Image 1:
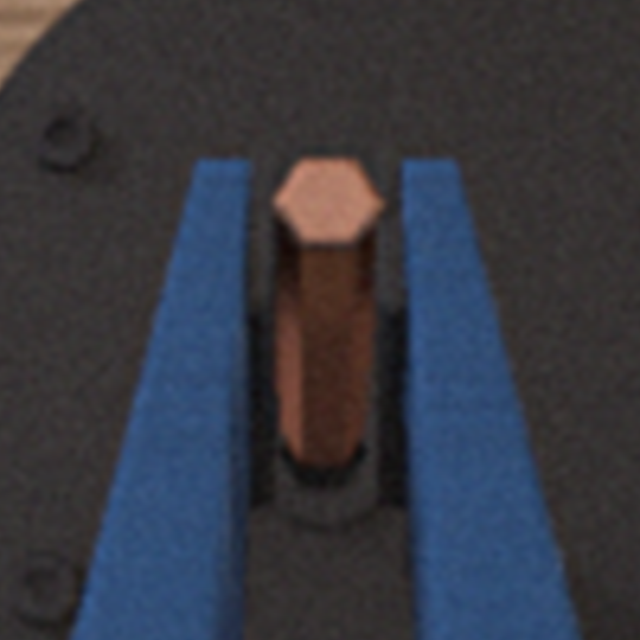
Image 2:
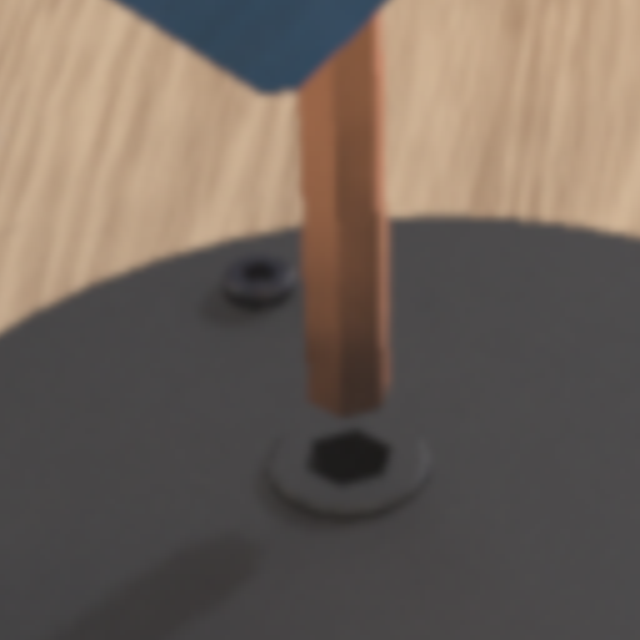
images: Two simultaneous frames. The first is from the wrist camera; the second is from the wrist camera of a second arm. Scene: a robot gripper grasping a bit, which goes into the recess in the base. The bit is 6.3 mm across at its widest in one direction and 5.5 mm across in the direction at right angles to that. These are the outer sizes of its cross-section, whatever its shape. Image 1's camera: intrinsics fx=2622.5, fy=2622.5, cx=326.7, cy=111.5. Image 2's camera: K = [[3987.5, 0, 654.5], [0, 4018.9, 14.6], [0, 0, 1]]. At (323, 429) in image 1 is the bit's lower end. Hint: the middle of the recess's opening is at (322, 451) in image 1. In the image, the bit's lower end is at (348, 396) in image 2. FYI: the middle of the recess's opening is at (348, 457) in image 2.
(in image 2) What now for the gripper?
It's lined up and straight, so push it straight in.
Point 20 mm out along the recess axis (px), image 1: (323, 372)
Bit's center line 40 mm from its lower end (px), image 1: (327, 242)
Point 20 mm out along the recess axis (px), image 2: (342, 233)
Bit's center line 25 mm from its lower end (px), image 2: (341, 108)
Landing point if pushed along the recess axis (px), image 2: (350, 457)
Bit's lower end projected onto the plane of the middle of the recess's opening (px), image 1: (323, 449)
